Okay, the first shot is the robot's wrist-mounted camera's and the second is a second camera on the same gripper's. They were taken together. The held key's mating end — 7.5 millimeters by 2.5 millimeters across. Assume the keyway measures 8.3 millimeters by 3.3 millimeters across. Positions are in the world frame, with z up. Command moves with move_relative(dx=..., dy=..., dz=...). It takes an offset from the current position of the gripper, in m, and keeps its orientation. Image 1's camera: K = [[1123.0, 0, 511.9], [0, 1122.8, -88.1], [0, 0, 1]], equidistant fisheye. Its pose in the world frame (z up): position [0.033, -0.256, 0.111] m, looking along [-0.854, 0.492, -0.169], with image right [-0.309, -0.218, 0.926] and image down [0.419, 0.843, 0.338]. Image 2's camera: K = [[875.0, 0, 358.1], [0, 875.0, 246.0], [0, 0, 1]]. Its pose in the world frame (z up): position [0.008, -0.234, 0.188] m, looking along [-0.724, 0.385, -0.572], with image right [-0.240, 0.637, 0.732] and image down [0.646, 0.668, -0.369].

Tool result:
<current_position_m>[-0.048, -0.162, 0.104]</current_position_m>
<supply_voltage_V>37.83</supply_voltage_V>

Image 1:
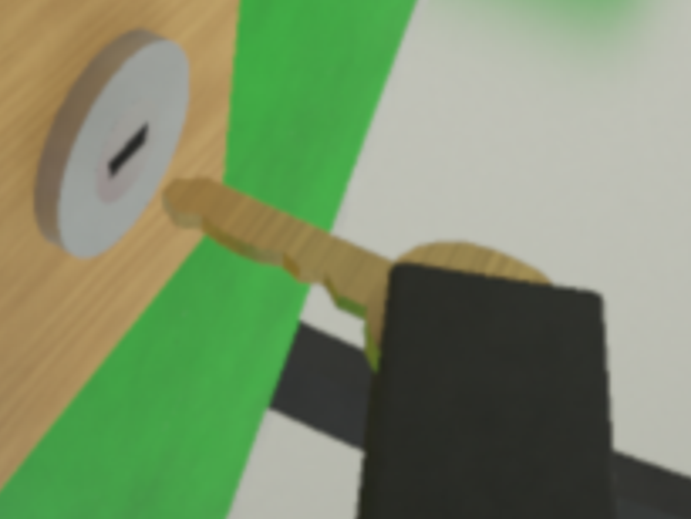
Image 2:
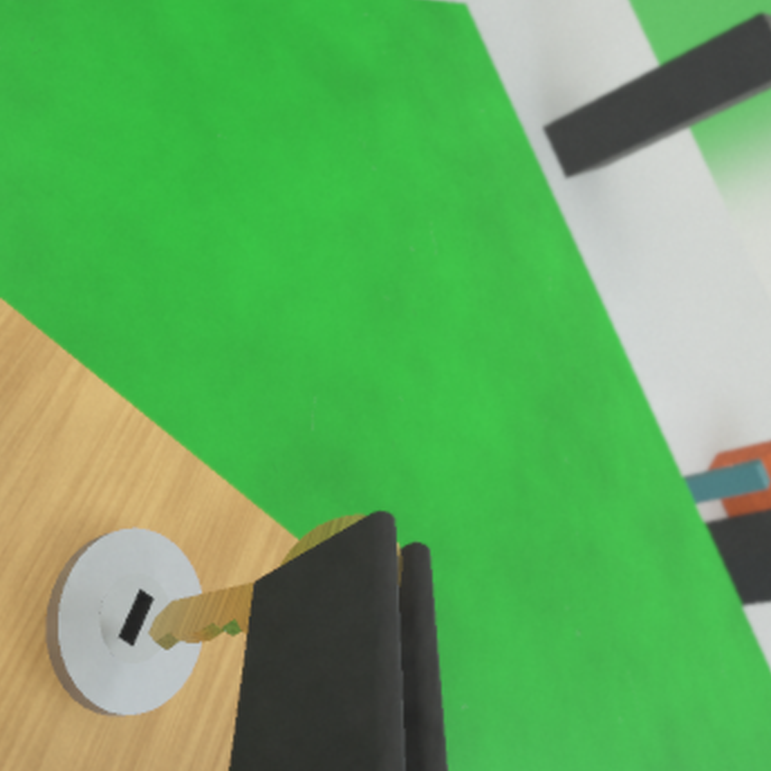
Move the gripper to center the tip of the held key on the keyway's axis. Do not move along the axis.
move_relative(dx=-0.003, dy=0.000, dz=0.000)
